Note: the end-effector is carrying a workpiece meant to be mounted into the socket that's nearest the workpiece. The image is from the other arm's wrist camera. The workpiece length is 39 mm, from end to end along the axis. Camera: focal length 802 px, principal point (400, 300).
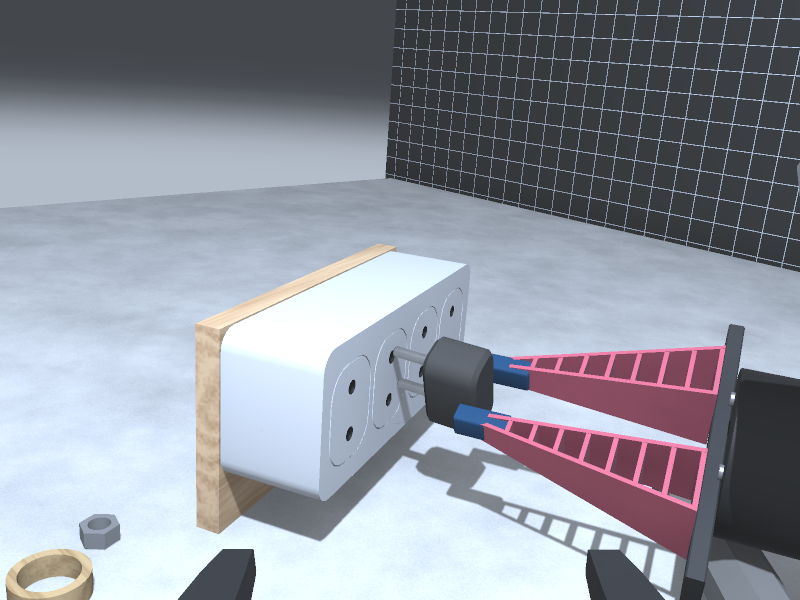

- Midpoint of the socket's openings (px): (390, 378)
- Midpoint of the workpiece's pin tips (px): (396, 366)
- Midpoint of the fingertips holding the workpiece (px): (469, 391)
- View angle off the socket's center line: 69°
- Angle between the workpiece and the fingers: 4°
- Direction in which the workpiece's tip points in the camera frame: [-0.89, -0.25, 0.39]

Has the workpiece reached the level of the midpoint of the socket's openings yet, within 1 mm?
Yes
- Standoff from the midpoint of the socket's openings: 1 mm
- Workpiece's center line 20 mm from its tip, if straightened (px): (441, 377)
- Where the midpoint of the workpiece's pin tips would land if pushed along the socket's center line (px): (395, 366)

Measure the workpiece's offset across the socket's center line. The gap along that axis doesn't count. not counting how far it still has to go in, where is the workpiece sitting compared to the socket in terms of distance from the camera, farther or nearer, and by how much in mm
farther, 3 mm

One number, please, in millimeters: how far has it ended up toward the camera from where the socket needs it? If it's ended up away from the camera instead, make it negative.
-3 mm

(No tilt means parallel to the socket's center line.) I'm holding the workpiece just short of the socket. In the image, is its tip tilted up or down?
Up

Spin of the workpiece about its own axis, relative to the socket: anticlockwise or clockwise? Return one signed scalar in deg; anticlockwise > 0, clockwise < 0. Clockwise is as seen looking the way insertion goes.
26

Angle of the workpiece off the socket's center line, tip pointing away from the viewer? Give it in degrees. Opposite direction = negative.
1
